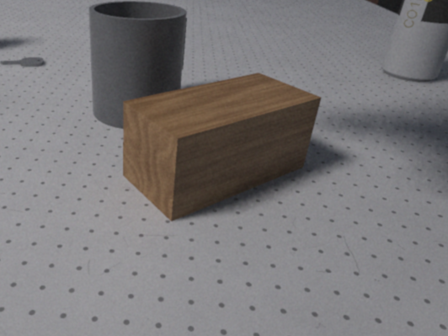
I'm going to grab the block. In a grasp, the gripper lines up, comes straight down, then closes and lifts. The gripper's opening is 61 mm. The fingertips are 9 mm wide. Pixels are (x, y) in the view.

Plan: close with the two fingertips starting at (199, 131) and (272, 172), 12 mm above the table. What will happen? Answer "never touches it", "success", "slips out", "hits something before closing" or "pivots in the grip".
success
